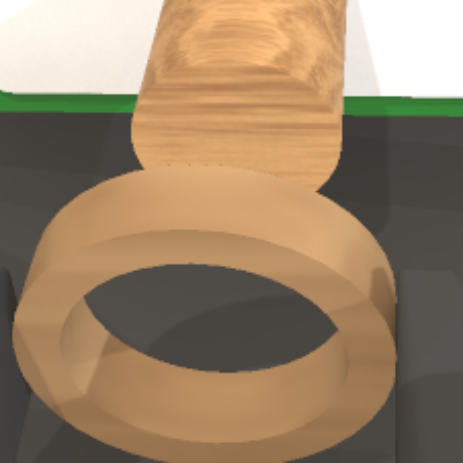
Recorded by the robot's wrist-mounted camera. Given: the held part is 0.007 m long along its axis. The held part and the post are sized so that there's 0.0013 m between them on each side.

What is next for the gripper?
It's lined up and straight, so push it straight on.
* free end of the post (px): [236, 140]
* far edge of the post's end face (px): [225, 211]
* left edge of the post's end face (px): [131, 126]
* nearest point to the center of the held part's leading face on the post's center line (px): [213, 289]
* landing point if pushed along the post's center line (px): [237, 140]
